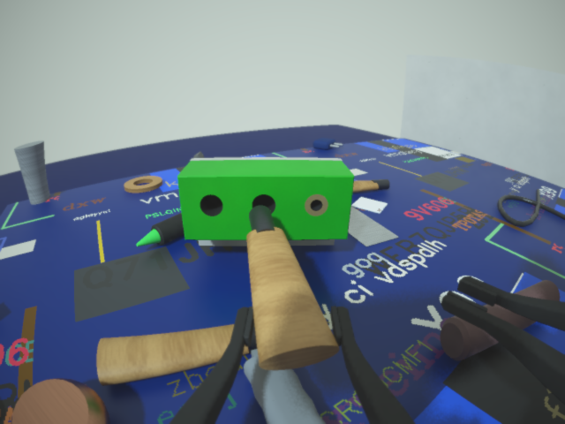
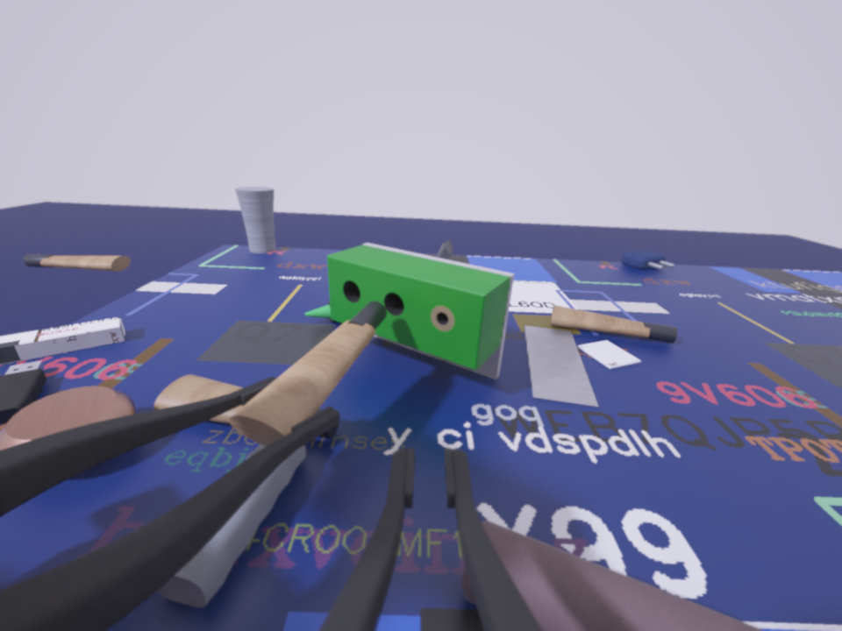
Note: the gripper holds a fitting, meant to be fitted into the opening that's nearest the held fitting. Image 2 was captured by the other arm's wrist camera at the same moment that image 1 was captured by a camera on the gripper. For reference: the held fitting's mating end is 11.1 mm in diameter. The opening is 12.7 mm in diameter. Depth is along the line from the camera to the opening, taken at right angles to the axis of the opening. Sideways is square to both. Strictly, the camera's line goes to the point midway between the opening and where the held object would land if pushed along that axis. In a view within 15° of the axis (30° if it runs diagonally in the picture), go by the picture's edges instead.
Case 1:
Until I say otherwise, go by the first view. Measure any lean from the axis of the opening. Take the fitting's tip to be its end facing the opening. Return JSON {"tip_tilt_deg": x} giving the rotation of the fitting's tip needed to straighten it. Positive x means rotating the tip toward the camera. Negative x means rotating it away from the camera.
{"tip_tilt_deg": -8}
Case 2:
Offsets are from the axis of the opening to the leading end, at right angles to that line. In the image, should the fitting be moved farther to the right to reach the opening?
Yes
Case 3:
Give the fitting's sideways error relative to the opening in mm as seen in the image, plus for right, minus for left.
-1.9 mm
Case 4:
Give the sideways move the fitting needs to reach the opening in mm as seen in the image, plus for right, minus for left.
+1.9 mm
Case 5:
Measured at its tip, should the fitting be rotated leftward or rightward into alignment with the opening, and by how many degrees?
Rightward, 10°
